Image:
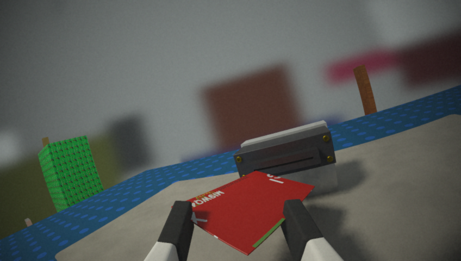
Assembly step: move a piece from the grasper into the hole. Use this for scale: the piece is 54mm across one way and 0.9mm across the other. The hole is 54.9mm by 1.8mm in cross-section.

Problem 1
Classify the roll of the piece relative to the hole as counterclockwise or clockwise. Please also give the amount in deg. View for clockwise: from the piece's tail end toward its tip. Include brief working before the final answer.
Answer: Across its tip, its midline runs from (257, 171) to (313, 186)
Matched to the hole, that would run from (257, 180) to (313, 175)
So it's rolled about 19° clockwise
Answer: clockwise, 19 degrees
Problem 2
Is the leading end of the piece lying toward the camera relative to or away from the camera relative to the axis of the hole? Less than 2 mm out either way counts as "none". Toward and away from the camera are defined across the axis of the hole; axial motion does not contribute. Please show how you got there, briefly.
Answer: Tip at (283, 178), hole at (283, 164)
Gap along the axis ≈ 16.7 mm
Pushed straight in, it lands at (285, 171)
Its miss has a component of 6.0 px away from the camera
Scale that way ≈ 1.06 px/mm
Offset = 6.0 / 1.06 = 5.7 mm
Answer: away
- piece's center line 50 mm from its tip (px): (247, 202)
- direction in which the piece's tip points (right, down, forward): [0.67, -0.10, 0.74]
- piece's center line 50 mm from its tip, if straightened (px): (275, 211)
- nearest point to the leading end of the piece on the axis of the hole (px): (281, 171)
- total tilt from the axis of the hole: 21 degrees
